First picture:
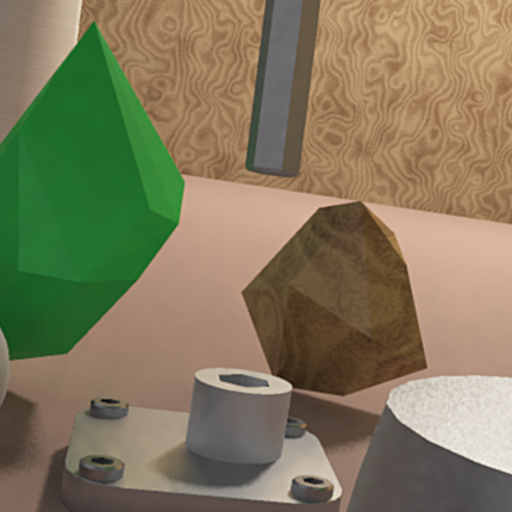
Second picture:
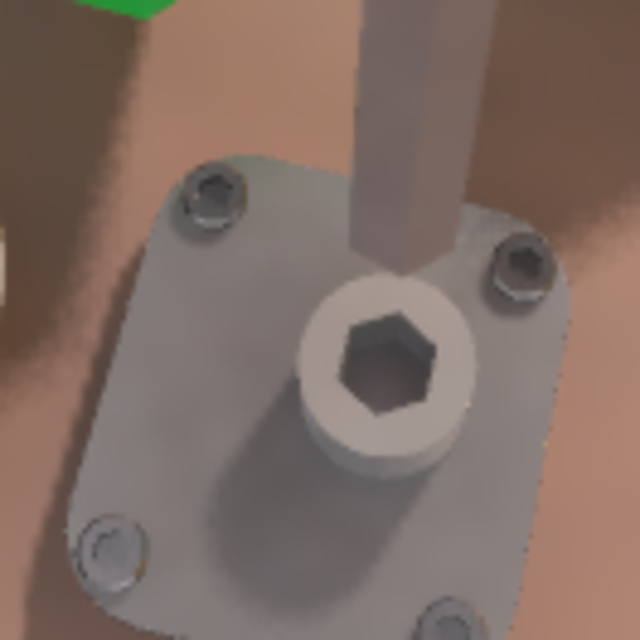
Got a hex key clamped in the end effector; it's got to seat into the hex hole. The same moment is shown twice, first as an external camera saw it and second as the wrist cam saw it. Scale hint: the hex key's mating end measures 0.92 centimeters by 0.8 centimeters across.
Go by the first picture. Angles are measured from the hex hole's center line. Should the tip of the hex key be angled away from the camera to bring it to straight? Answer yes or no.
yes
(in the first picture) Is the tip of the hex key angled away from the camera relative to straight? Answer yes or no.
no
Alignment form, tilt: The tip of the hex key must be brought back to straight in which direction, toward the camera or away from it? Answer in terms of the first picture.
The tip must be brought back 8° away from the camera.
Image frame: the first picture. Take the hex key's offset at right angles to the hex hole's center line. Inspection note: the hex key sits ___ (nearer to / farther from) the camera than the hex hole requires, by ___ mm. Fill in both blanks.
Farther from, 2.9 mm
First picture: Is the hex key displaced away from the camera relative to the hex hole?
Yes
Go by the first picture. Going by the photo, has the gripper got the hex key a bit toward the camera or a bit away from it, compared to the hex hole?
A bit away from the camera, 2.9 mm.
